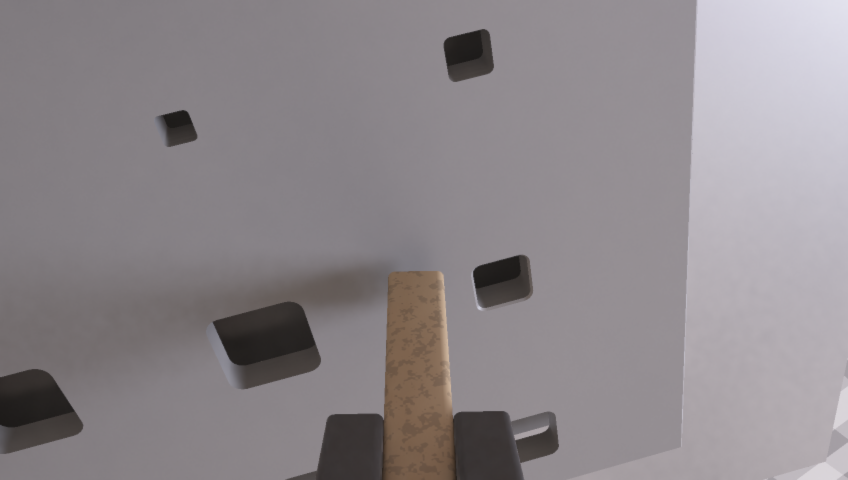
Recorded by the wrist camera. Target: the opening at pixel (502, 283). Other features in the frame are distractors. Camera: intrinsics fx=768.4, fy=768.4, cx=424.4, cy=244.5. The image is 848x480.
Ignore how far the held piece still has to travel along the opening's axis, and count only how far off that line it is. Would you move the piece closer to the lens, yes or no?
No

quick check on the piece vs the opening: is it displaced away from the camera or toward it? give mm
toward the camera, 8.0 mm

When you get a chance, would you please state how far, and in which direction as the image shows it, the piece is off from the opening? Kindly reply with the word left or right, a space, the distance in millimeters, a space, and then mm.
left 13.4 mm

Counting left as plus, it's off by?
13.4 mm

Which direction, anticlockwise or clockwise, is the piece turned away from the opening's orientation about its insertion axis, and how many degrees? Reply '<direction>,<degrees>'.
clockwise,10

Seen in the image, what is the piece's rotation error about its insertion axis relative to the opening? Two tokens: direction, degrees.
clockwise 10

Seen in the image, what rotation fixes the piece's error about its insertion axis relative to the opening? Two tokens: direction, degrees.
anticlockwise 10

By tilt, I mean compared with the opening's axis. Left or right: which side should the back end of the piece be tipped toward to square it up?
Right

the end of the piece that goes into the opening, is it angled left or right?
right

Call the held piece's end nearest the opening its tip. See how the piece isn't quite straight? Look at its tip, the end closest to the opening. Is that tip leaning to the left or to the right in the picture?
Right
